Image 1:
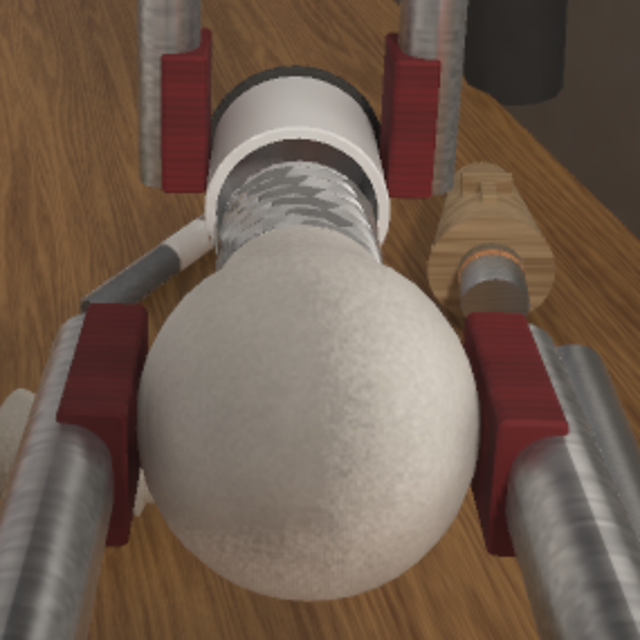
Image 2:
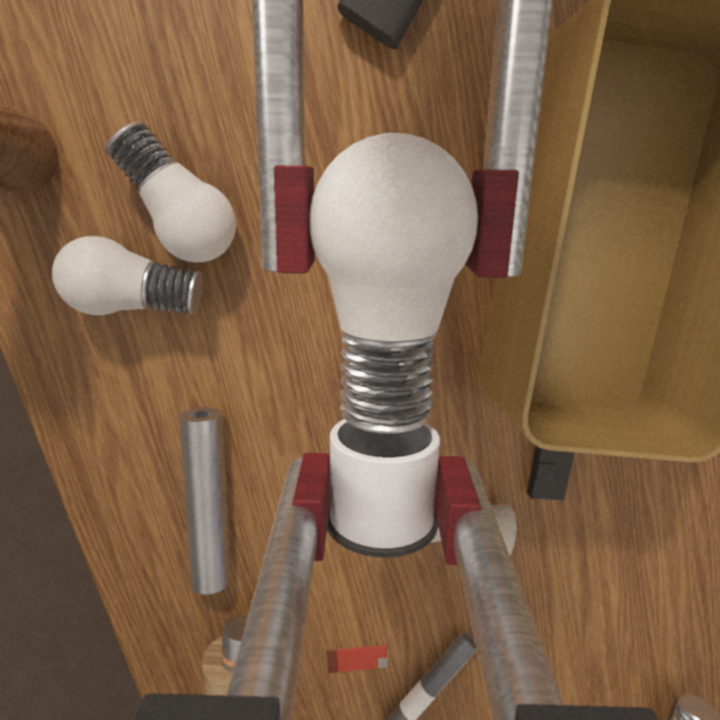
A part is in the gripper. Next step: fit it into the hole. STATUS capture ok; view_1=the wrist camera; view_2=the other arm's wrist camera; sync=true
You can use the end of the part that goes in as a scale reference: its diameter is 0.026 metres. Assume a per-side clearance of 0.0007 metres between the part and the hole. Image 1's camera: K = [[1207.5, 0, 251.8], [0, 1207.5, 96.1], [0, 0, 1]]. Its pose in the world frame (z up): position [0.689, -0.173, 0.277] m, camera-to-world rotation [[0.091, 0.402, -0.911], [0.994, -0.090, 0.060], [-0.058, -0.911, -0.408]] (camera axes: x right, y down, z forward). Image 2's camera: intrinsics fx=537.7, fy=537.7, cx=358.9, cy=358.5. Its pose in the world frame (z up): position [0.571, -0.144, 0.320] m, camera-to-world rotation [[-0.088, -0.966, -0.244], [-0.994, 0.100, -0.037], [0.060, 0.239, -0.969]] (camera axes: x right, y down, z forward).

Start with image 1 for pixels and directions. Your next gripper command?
It's lined up and straight, so guide it straight in.
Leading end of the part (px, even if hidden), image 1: [297, 229]
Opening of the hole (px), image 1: [297, 214]
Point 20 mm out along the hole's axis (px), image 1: [299, 269]
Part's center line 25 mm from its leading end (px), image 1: [301, 304]
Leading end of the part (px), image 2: [385, 415]
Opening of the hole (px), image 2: [384, 434]
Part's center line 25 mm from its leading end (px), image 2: [388, 330]
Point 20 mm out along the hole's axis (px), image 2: [387, 369]
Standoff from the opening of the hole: 6 mm
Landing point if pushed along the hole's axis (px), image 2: [384, 434]
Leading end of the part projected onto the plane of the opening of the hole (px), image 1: [297, 214]

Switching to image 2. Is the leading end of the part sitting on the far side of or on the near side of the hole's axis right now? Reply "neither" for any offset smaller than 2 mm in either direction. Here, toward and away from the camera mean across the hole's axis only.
neither
